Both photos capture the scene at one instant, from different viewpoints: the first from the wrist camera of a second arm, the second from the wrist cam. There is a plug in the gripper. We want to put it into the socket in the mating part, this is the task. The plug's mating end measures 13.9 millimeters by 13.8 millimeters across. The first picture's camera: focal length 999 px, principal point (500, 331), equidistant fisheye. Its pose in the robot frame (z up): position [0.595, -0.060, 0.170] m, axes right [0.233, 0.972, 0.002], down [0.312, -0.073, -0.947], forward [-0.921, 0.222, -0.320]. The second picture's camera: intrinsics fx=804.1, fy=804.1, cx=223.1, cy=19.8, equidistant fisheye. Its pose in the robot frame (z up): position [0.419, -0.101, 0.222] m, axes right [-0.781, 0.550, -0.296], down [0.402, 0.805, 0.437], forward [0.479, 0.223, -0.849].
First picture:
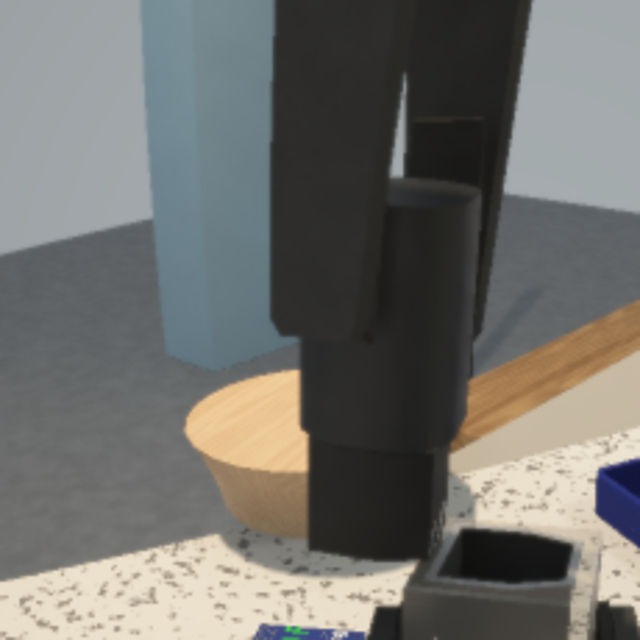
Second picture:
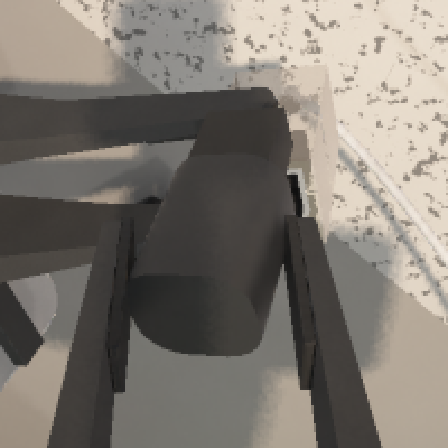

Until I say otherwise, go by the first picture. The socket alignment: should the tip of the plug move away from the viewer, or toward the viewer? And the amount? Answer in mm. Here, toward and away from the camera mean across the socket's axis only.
Toward, 4.2 mm

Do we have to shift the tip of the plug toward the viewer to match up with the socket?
Yes

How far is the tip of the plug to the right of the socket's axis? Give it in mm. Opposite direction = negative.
-15.2

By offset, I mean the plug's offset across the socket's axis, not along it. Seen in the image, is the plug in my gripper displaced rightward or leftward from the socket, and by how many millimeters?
Leftward, 15.2 mm

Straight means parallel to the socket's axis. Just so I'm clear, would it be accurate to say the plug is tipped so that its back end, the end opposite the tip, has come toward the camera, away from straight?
Yes

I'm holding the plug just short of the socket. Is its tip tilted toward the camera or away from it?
Away from the camera.

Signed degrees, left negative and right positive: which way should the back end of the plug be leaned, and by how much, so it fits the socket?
-2.5°

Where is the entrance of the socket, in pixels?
(509, 556)

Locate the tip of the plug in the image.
(381, 533)

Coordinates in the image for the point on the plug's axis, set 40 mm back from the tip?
(394, 201)

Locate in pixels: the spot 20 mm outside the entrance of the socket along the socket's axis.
(514, 392)

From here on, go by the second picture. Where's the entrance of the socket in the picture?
(265, 205)

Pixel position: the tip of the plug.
(254, 139)

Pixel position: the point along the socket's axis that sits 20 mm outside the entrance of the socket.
(248, 278)

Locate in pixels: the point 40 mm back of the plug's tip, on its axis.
(194, 310)

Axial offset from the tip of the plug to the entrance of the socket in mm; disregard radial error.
0.8 mm

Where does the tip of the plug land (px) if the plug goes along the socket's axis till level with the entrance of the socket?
(255, 137)

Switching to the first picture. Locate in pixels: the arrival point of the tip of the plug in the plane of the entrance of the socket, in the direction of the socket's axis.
(381, 540)
